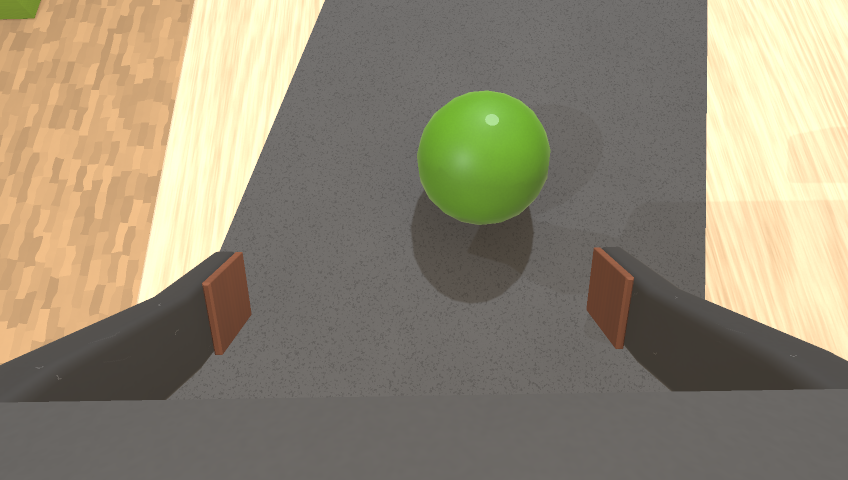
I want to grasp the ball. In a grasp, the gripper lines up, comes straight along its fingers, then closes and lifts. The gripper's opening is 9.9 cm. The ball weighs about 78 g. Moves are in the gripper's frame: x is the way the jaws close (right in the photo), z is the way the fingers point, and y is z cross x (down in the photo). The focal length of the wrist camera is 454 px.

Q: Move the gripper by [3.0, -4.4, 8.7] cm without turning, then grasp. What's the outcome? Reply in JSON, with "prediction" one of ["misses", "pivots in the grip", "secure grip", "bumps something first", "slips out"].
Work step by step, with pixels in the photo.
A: Open fingertips: [373, 109] and [598, 107]
Their height above the table: 5.6 cm
Way in: clear.
The fingers overlap it by 1.6 cm from their tips.
They meet a corner or a slope.
That's too steep for friction to hold.
Answer: {"prediction": "slips out"}

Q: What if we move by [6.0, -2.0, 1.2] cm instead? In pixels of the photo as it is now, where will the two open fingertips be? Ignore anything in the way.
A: [452, 202] and [778, 198]

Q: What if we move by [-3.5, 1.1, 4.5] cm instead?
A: [202, 262] and [457, 258]

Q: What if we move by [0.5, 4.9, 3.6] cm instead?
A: [307, 359] and [555, 355]

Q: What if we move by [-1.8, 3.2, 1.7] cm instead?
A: [226, 349] and [510, 344]

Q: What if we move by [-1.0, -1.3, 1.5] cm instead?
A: [228, 225] and [545, 221]

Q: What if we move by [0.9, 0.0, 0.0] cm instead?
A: [279, 283] and [620, 278]

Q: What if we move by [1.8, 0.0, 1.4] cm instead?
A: [319, 264] and [627, 260]
